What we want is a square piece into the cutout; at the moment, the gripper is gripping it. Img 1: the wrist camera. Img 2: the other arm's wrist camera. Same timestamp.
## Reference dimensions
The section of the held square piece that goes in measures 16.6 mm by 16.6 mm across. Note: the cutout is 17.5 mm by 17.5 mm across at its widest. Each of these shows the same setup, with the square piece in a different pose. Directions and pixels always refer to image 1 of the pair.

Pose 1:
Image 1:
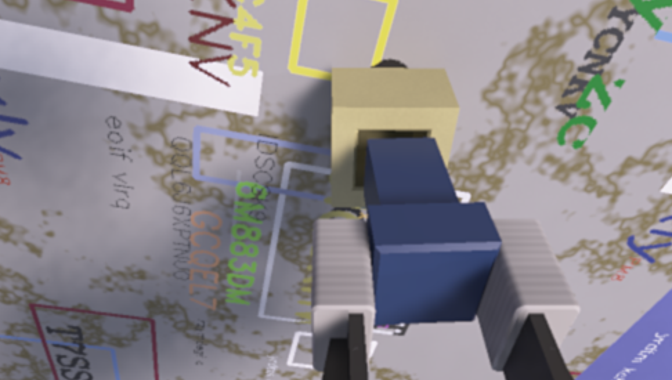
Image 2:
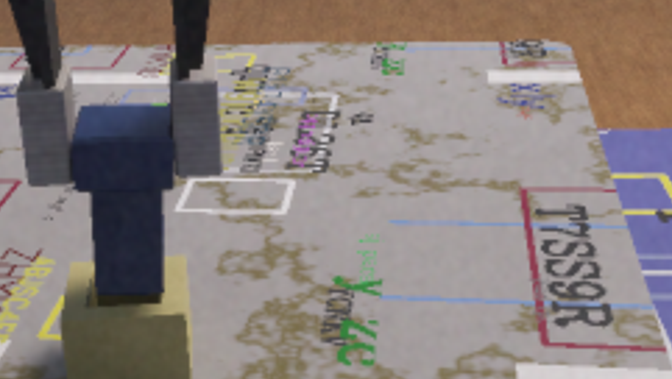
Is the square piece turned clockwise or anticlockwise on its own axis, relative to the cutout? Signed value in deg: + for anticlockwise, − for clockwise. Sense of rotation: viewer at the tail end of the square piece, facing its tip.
0
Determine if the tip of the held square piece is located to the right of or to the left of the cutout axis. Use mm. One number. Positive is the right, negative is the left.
1.7
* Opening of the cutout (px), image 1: (389, 161)

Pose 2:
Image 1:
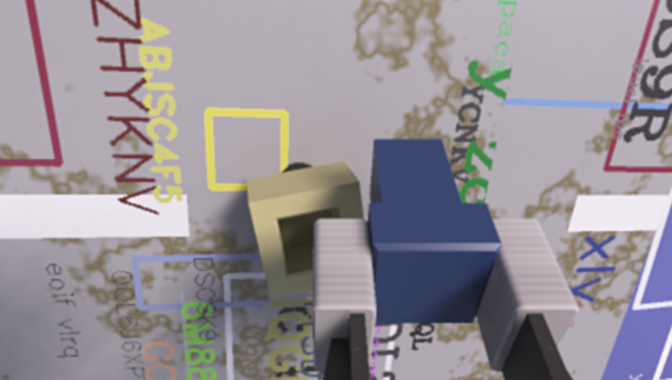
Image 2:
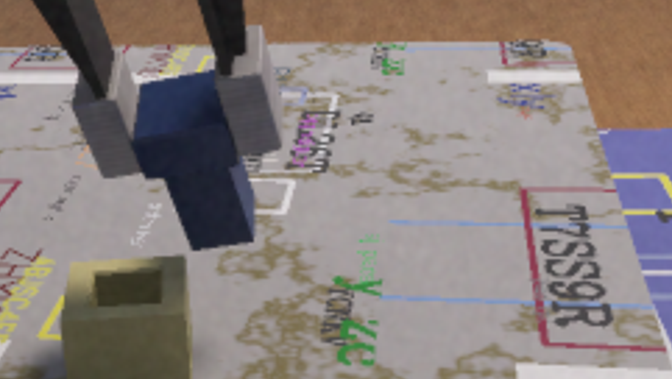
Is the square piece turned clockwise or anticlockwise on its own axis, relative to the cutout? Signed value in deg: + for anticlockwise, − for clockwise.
-7
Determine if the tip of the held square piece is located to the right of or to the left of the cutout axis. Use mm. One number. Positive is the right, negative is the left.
22.9
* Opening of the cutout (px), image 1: (313, 242)

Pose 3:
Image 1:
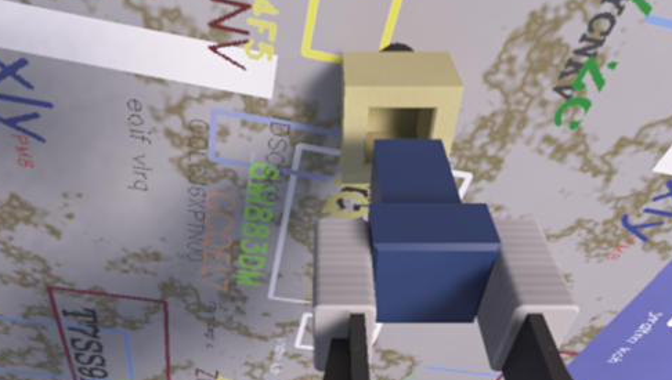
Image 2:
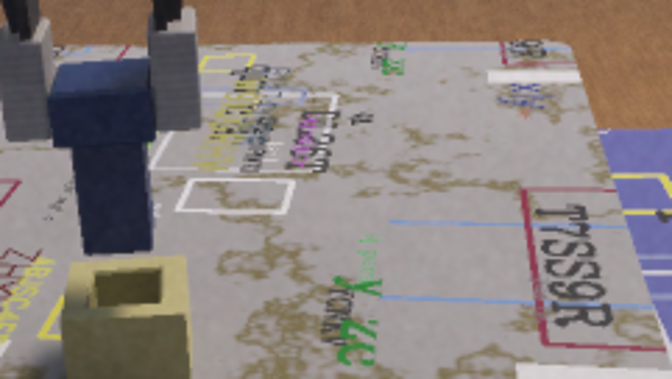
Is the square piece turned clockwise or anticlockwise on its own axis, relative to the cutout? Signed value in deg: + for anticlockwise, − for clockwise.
0
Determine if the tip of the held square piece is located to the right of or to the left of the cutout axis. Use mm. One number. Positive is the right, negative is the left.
0.0
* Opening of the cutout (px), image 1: (398, 138)

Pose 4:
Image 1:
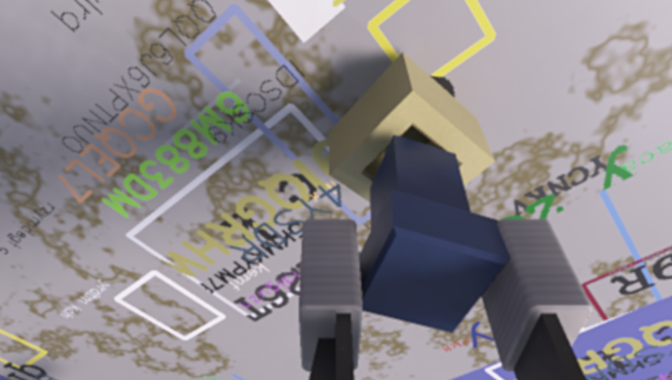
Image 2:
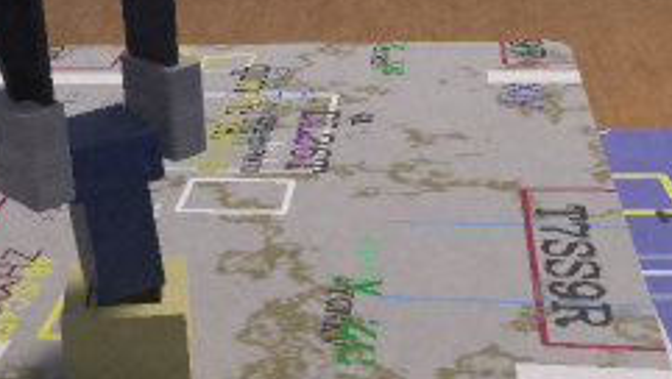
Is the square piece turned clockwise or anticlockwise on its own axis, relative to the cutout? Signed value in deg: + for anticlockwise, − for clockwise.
22
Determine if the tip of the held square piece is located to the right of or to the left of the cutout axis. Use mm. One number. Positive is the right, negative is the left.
-0.1
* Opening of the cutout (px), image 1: (411, 168)

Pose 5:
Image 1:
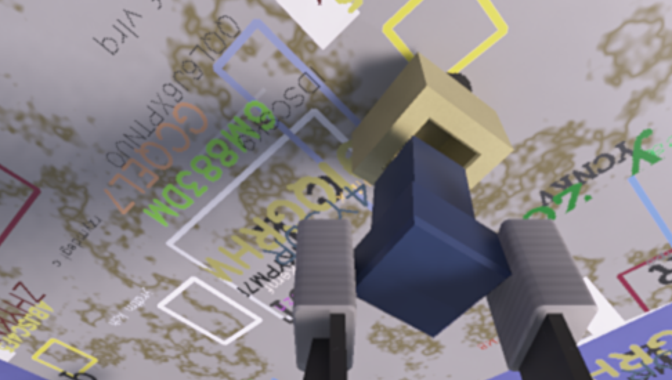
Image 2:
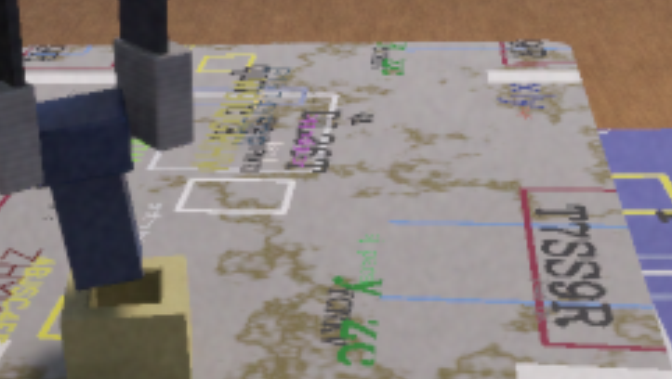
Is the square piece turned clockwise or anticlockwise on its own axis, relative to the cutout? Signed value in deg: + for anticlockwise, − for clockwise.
3
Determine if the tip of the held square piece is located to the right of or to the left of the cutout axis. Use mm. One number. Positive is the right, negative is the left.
-3.8
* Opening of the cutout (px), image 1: (430, 161)

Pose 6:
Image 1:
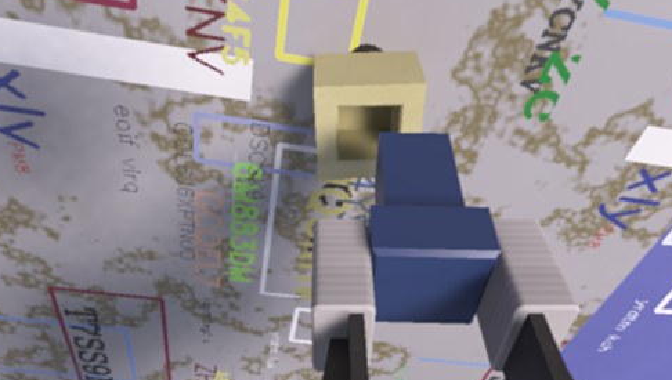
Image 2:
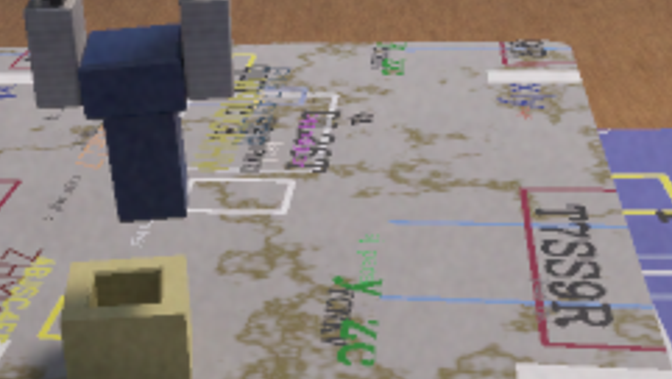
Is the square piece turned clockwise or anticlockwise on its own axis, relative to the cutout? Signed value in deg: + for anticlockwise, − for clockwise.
-2
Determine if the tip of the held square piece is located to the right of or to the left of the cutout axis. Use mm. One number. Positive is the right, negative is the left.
9.8
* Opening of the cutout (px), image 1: (368, 135)
